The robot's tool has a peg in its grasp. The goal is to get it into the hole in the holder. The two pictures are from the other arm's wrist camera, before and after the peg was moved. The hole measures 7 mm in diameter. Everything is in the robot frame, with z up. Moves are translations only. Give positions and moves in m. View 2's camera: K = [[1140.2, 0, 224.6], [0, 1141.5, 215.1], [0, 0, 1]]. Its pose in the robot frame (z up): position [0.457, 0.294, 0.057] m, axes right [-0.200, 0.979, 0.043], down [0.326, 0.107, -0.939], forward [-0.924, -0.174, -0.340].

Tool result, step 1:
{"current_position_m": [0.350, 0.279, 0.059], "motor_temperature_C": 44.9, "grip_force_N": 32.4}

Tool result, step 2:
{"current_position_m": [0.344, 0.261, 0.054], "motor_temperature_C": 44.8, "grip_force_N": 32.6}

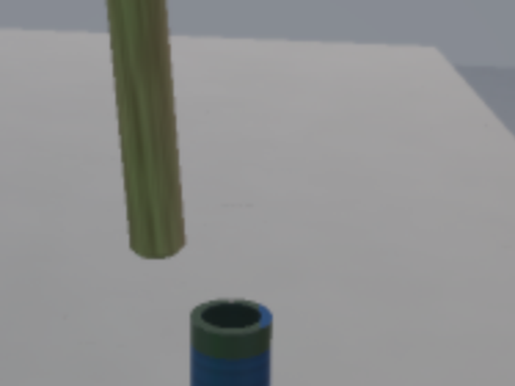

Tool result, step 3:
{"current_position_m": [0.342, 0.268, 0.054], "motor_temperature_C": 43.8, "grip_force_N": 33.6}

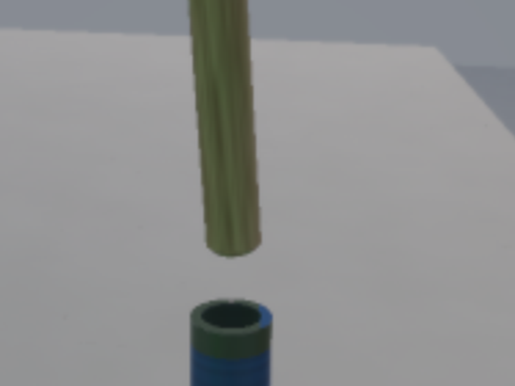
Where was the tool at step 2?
[0.344, 0.261, 0.054]
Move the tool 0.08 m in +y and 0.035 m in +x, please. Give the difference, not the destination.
[0.035, 0.080, 0.000]
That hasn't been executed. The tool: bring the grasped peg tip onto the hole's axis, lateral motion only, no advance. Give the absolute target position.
[0.340, 0.267, 0.054]
